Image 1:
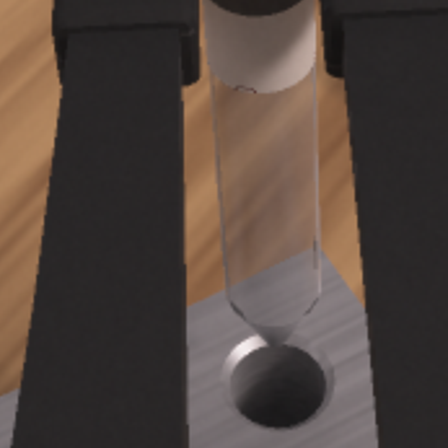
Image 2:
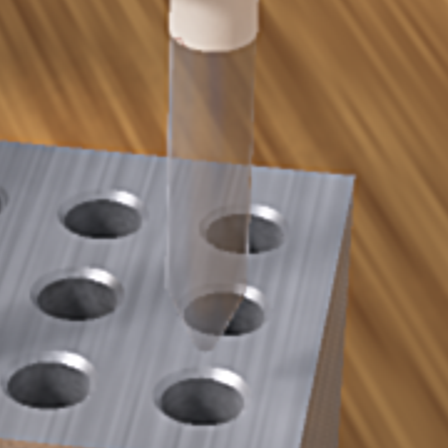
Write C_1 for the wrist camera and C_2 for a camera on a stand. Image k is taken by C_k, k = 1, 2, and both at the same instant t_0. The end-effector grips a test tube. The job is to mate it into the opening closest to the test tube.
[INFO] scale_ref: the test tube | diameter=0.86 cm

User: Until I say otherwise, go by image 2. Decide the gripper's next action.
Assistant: It's lined up and straight, so guide it straight in.
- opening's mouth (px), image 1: (277, 380)
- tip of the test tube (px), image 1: (275, 336)
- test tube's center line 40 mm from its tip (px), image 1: (260, 38)
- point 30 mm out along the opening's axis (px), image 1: (267, 175)
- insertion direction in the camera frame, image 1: [0.06, 0.76, 0.65]
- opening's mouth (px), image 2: (202, 396)
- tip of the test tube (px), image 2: (204, 345)
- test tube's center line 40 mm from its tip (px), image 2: (213, 15)
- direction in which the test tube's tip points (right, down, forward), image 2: [-0.04, 0.80, 0.59]
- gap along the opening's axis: 6.7 mm
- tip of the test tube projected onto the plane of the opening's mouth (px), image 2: (203, 396)
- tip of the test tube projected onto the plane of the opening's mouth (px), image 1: (277, 379)
